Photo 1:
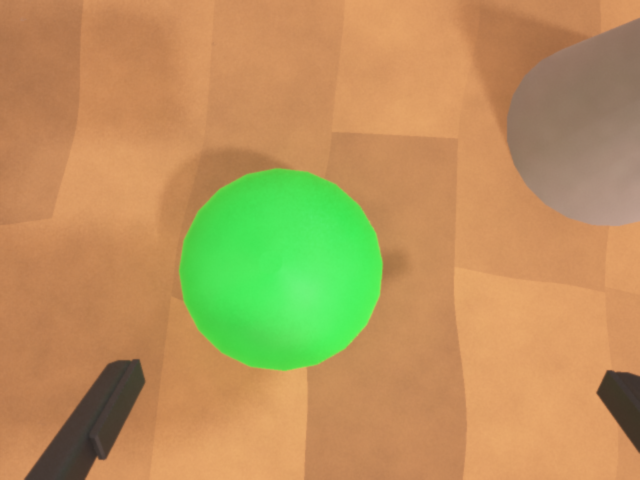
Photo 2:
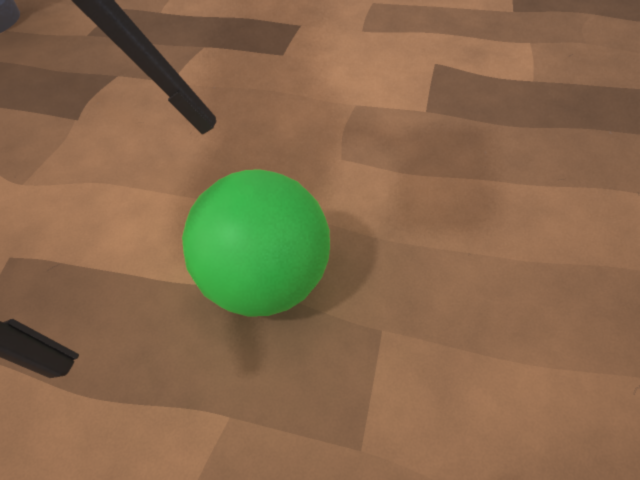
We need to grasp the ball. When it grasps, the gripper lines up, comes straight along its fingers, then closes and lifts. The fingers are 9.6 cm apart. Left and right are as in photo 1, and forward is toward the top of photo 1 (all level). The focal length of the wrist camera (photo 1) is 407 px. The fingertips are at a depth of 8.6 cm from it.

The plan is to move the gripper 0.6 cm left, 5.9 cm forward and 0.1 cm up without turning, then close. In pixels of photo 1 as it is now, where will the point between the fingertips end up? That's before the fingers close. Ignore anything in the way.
(342, 106)

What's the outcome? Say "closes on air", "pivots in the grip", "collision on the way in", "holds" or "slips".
closes on air
